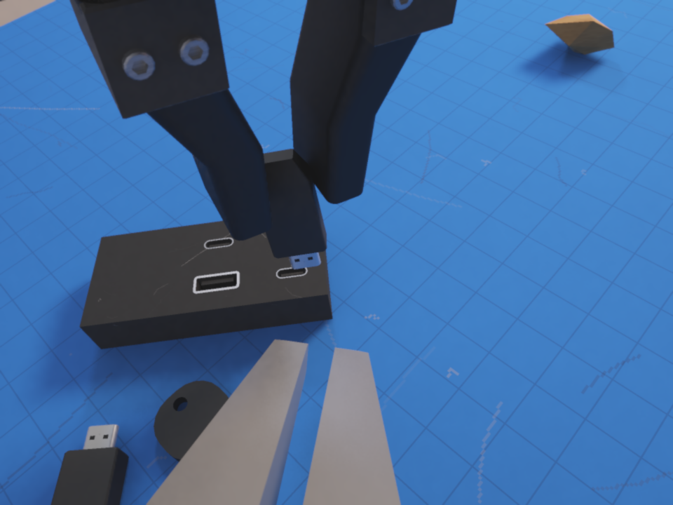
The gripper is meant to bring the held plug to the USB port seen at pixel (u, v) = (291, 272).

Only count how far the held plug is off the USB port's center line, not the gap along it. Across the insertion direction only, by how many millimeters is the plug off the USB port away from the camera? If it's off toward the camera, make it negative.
-4.8 mm
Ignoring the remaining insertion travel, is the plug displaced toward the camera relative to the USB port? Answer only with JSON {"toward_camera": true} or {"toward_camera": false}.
{"toward_camera": true}
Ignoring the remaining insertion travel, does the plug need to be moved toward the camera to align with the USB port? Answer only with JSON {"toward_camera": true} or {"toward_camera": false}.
{"toward_camera": false}
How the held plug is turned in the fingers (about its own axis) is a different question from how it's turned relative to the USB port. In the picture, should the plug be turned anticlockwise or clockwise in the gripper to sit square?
anticlockwise
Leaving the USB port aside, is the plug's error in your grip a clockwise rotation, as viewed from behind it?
Yes
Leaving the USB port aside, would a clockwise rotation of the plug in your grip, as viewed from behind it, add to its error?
Yes
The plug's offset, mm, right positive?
4.5 mm
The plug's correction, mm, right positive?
-4.5 mm
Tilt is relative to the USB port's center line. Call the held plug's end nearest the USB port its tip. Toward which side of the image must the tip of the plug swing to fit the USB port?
Left
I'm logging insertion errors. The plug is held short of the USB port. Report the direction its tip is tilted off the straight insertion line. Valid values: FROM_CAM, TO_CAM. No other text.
TO_CAM
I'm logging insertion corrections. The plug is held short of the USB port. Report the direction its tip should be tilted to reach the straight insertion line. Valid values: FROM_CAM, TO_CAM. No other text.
FROM_CAM
